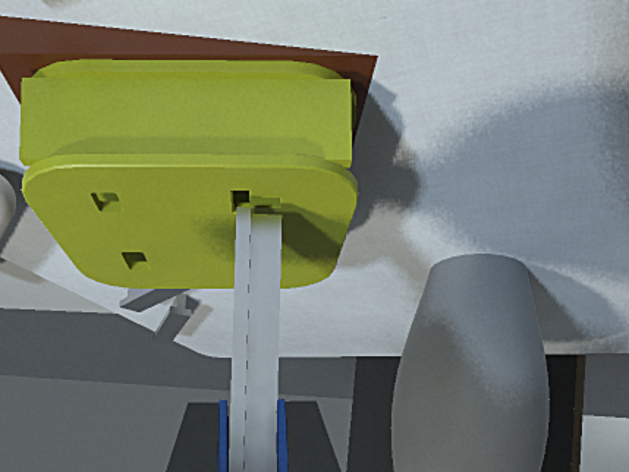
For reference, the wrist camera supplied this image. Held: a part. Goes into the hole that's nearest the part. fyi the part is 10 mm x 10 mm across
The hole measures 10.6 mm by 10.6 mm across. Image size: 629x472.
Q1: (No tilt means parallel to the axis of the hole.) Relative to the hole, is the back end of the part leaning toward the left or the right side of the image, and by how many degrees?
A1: Toward the left side, 2 degrees
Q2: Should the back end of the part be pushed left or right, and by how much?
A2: Right, 2°
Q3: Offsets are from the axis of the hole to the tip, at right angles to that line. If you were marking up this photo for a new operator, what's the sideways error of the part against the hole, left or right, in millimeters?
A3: Right, 1 mm
